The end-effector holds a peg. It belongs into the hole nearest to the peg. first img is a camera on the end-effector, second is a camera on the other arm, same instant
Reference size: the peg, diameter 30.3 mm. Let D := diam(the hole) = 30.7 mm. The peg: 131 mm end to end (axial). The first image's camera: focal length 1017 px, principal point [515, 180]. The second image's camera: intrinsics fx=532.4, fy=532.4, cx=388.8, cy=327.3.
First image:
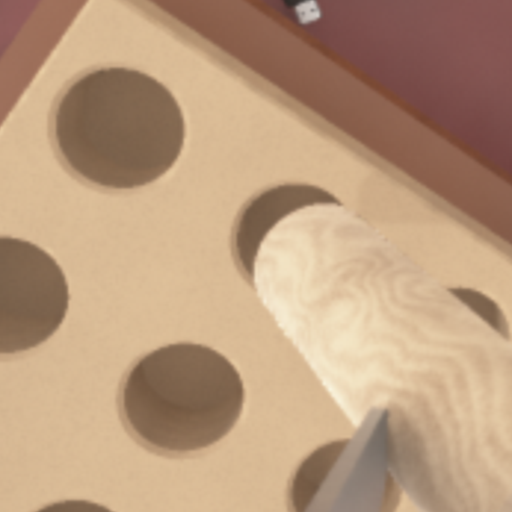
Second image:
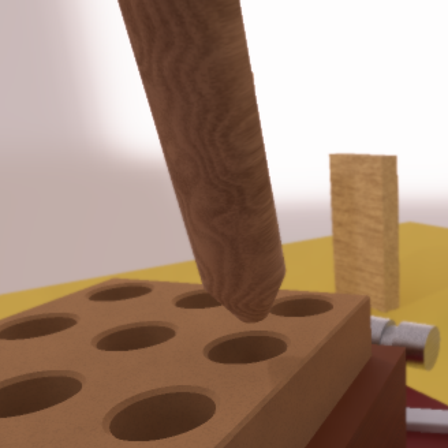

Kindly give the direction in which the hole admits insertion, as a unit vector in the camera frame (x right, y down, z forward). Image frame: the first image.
[-0.19, -0.18, 0.97]
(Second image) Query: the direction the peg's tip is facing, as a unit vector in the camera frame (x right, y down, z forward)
[0.01, 0.76, 0.65]
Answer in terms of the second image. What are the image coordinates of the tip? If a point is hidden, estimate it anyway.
[253, 313]
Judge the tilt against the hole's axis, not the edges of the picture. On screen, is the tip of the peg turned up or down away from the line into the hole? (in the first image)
up
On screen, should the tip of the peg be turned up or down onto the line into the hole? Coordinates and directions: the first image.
down
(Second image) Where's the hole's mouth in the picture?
[247, 346]
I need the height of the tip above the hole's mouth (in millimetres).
13 mm
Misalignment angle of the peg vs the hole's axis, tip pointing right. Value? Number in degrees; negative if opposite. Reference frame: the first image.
-18
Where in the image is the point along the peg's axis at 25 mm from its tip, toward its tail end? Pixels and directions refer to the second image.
[240, 259]
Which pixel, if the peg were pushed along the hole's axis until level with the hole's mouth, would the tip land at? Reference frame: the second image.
[256, 344]
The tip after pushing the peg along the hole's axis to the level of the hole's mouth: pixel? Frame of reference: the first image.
[295, 228]
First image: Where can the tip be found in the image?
[294, 240]
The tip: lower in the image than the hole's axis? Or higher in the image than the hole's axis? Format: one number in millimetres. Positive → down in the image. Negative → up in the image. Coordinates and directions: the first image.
-4
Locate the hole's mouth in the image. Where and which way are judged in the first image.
[296, 241]
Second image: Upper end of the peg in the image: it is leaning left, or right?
left
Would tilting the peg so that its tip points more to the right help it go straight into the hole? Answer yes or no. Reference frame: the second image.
no
